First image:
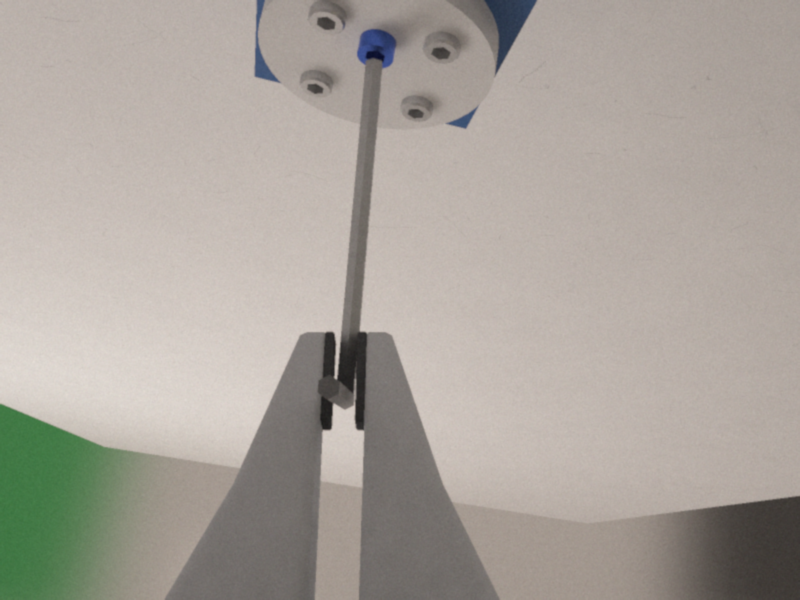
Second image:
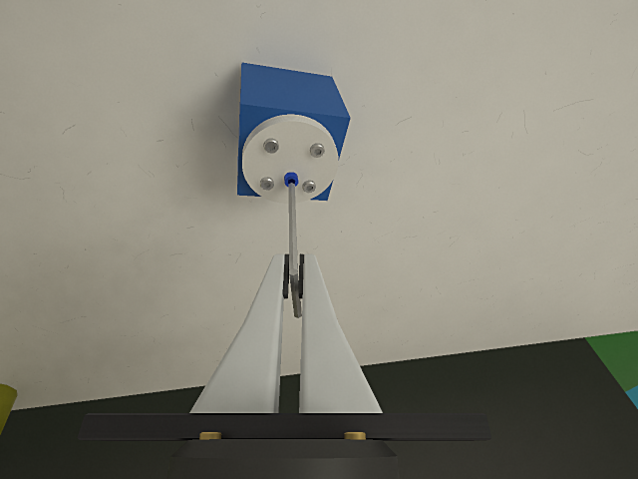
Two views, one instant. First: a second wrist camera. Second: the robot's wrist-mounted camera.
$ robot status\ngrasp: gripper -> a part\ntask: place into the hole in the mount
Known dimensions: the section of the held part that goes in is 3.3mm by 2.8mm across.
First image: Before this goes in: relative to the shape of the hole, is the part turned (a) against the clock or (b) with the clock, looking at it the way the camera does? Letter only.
a
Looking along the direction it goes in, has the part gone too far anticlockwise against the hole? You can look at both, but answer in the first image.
Yes
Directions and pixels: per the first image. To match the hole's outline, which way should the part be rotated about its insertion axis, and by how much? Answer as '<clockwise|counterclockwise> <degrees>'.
clockwise 12.5
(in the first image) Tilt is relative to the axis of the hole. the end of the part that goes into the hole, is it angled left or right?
left
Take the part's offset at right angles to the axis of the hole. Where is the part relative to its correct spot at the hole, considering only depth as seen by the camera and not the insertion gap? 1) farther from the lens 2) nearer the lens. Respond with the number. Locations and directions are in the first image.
2
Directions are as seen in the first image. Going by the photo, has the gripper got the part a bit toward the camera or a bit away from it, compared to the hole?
A bit toward the camera, 0.8 mm.
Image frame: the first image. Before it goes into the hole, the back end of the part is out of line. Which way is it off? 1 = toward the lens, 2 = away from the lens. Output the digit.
2
